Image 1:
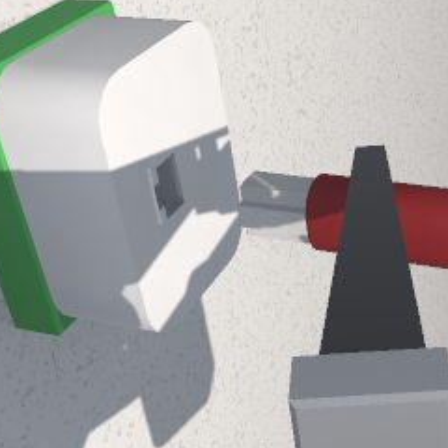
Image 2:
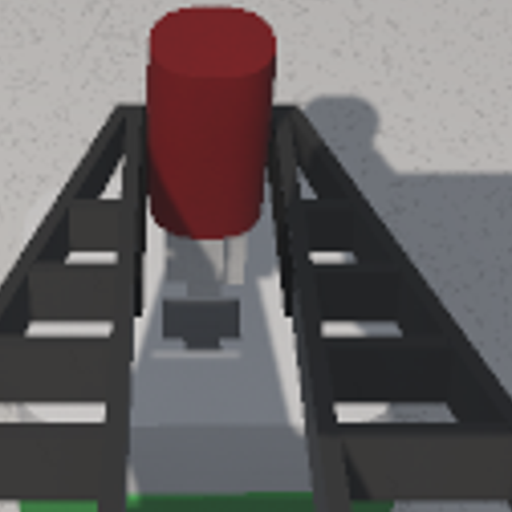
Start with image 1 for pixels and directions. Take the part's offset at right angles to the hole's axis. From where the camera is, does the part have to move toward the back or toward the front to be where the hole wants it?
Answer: back
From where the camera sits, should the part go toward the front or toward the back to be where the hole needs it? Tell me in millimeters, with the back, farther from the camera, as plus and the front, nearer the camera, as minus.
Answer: +2.5 mm
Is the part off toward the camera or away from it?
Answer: toward
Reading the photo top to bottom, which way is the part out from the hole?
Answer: Toward the bottom
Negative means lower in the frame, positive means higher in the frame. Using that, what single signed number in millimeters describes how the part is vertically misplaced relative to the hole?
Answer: -1.5 mm
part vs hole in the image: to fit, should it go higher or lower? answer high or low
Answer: high
